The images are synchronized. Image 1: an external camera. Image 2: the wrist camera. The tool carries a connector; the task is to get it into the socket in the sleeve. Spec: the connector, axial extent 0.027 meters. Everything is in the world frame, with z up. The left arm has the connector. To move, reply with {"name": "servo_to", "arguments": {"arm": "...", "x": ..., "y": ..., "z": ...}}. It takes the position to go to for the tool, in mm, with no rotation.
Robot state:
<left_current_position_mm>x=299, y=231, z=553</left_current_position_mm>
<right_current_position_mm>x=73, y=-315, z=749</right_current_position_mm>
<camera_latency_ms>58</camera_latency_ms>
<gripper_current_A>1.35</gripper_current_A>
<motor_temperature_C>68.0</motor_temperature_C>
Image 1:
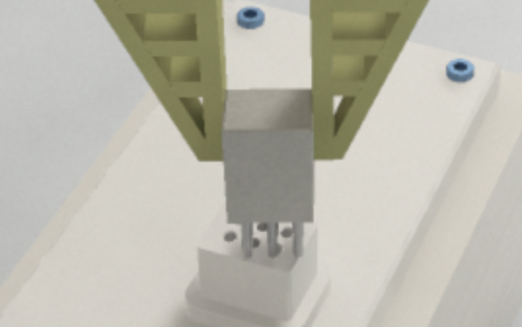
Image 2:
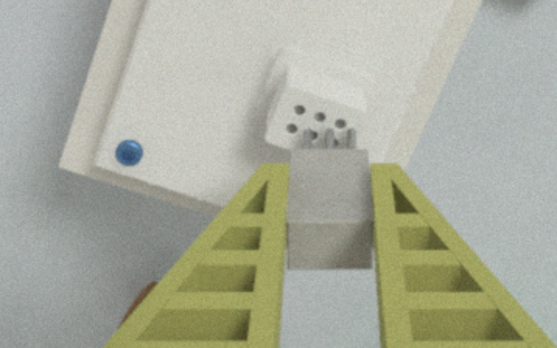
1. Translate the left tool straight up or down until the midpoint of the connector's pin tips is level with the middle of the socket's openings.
{"name": "servo_to", "arguments": {"arm": "left", "x": 299, "y": 231, "z": 553}}
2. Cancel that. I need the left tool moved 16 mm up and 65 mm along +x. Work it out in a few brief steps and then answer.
Now at x=299, y=231, z=553
Move by x=65, y=0, z=16
x: 299 + 65 = 364
y: 231 + 0 = 231
z: 553 + 16 = 569
Answer: {"name": "servo_to", "arguments": {"arm": "left", "x": 364, "y": 231, "z": 569}}
